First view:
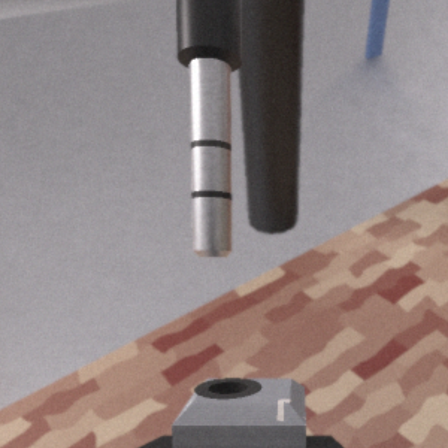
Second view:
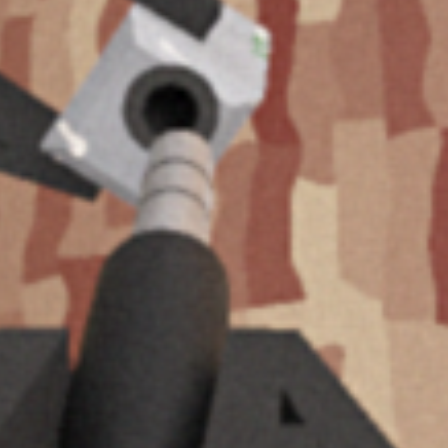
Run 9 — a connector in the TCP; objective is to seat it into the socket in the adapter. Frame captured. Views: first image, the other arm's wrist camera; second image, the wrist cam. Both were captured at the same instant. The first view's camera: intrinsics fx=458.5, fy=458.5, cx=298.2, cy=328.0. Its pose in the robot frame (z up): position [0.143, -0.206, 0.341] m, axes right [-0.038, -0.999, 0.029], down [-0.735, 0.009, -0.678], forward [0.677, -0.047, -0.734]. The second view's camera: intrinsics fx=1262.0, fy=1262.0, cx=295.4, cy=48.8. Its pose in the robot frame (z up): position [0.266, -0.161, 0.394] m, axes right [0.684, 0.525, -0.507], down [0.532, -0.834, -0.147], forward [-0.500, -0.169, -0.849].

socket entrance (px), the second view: (171, 111)
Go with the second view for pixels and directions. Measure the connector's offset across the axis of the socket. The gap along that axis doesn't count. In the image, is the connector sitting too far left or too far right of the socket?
Right
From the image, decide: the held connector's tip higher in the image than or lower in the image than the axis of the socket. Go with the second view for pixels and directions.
higher
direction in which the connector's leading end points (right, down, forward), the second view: [-0.04, -0.24, 0.97]
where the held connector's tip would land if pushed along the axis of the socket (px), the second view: (197, 105)
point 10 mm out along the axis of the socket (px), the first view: (226, 329)
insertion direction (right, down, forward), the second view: [0.00, -0.20, 0.98]
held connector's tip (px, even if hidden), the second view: (180, 159)
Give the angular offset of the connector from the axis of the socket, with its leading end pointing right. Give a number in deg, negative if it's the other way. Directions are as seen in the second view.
-3
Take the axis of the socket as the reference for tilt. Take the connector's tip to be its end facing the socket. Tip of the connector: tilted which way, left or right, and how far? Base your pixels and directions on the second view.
3° to the left
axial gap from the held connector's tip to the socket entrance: 21.5 mm
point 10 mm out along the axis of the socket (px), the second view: (161, 134)
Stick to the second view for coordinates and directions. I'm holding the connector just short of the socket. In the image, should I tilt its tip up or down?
Down
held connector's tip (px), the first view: (212, 257)
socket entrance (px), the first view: (228, 387)
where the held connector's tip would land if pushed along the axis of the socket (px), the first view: (217, 384)
